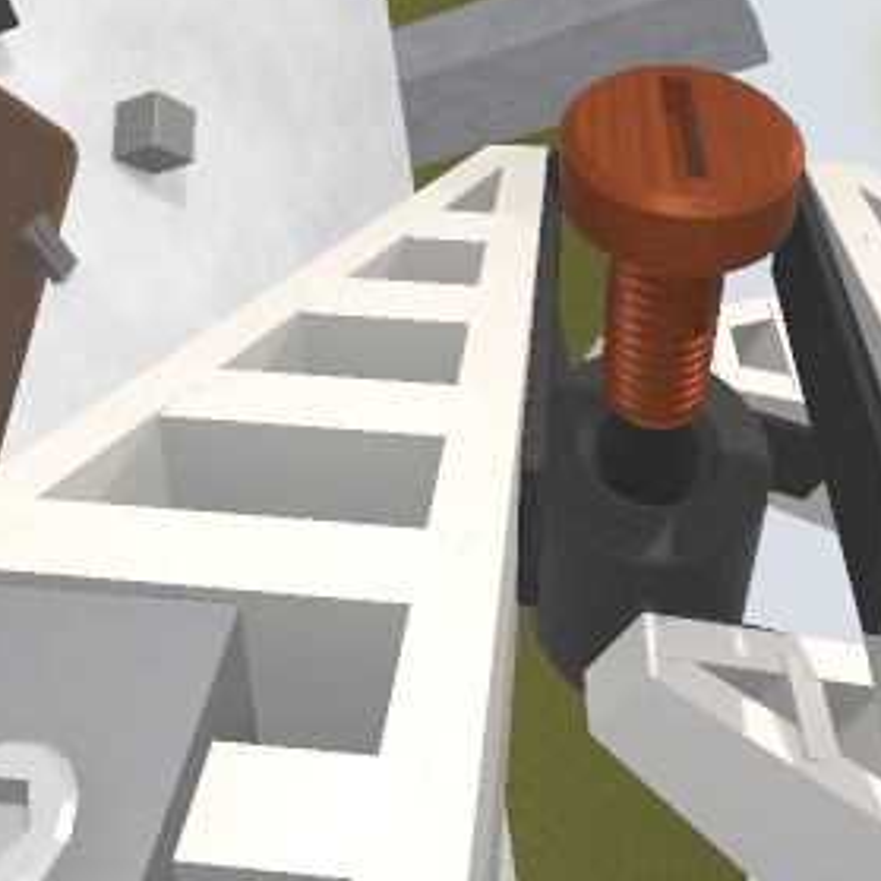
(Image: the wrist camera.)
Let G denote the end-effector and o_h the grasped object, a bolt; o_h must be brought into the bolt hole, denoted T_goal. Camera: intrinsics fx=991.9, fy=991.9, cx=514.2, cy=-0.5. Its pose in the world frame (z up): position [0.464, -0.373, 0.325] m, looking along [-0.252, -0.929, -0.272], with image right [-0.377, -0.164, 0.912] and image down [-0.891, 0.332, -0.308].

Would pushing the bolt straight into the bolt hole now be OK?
Yes. It's lined up and straight, so push it straight in.
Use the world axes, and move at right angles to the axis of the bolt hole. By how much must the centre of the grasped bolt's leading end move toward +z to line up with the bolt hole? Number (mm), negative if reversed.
0.1
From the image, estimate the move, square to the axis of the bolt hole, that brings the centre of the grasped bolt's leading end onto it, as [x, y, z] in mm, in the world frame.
[-0.1, 0.0, 0.1]
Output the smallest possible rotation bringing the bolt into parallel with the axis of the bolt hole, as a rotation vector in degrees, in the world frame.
[0, 0, 0]
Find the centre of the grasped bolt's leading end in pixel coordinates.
(653, 386)
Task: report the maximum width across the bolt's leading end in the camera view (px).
105 px
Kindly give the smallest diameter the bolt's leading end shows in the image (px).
83 px
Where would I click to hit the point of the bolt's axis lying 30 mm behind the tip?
(681, 126)
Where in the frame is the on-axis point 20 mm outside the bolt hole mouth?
(665, 295)
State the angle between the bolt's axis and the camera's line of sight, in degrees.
40°
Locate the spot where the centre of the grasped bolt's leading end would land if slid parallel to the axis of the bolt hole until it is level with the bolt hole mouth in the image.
(647, 443)
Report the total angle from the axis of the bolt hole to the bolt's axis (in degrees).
0°
